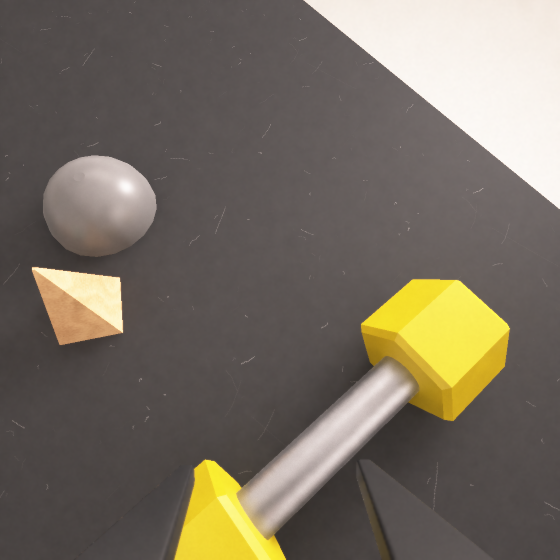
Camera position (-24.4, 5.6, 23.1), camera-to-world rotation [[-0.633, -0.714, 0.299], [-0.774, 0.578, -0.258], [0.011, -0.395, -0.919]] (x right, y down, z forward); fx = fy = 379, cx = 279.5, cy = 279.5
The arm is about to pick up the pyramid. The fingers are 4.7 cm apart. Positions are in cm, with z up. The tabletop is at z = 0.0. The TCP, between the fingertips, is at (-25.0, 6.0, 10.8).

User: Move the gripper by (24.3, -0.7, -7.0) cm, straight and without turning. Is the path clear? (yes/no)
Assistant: yes

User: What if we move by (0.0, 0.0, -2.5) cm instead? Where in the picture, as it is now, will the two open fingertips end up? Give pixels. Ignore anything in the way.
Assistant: (208, 468) and (342, 464)

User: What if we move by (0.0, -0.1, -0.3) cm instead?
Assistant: (198, 471) and (355, 466)
